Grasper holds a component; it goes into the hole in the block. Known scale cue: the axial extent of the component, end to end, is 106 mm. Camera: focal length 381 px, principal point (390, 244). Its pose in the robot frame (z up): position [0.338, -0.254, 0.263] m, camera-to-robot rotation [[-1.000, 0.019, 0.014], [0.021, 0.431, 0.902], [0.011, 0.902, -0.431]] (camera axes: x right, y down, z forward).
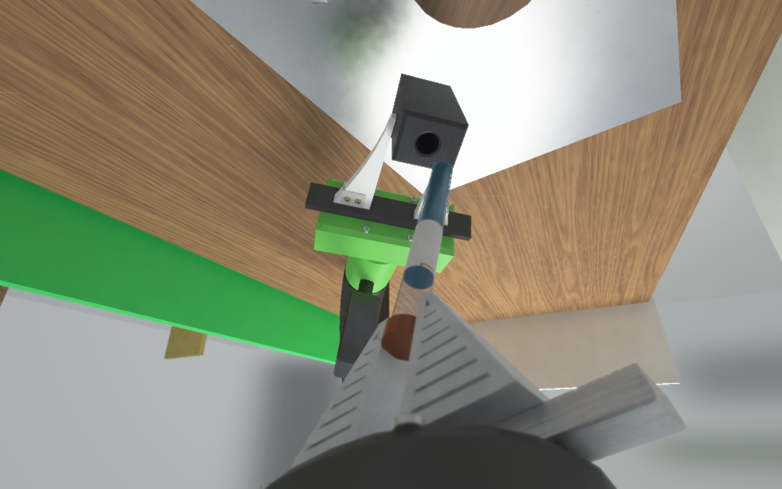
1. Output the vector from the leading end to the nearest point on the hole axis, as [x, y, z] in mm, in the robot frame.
[6.0, -4.7, -2.5]

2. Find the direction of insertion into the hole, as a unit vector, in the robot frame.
[0.00, 0.47, -0.88]

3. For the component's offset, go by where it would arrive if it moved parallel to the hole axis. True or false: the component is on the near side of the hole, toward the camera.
False

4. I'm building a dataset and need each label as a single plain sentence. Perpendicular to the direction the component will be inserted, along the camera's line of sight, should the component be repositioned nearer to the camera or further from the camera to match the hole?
It should be repositioned nearer to the camera.

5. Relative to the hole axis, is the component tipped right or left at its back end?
left

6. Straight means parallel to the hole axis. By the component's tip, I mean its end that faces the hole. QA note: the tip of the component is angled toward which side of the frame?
Right

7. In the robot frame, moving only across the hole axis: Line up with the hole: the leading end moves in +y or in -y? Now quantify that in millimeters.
4.7 mm -y

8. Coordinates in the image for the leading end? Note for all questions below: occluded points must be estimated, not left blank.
(442, 168)

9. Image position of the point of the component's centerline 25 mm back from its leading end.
(437, 194)

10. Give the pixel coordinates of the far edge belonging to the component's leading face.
(444, 177)

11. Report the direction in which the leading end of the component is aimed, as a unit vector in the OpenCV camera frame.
[0.20, -0.59, 0.78]

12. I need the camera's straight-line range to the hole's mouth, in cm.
20.0 cm

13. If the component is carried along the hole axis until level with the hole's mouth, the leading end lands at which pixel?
(439, 154)
